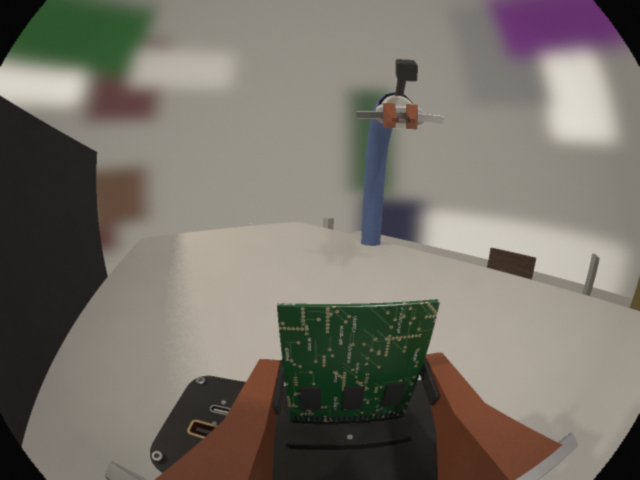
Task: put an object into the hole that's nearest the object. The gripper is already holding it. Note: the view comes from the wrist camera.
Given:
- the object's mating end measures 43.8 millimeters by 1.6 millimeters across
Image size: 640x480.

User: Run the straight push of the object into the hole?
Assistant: Yes. It's lined up and straight, so guide it straight in.
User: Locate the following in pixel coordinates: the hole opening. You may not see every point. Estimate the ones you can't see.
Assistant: (348, 421)
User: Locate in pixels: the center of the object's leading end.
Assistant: (348, 419)
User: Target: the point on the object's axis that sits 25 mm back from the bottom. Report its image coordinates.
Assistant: (354, 378)
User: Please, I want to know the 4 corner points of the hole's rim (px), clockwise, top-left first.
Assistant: (291, 418), (402, 413), (403, 417), (290, 422)
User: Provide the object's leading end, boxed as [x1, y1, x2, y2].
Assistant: [291, 412, 403, 420]
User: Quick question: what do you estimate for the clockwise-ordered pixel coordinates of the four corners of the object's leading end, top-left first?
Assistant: (291, 417), (402, 412), (403, 415), (291, 420)
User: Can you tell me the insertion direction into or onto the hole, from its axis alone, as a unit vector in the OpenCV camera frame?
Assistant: [-0.01, 0.98, 0.21]
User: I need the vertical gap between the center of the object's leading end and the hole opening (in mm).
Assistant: 1.5
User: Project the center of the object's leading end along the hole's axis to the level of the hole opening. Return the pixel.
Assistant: (348, 421)
